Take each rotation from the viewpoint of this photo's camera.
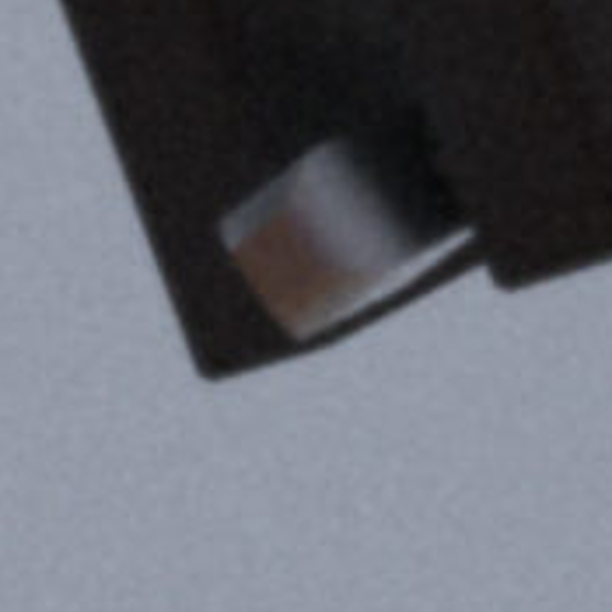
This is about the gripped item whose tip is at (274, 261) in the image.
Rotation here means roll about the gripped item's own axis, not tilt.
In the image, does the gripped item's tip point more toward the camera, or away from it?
Toward
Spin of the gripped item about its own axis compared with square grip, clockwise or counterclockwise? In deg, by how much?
Counterclockwise, 17°
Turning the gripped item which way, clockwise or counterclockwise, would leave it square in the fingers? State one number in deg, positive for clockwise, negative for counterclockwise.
17
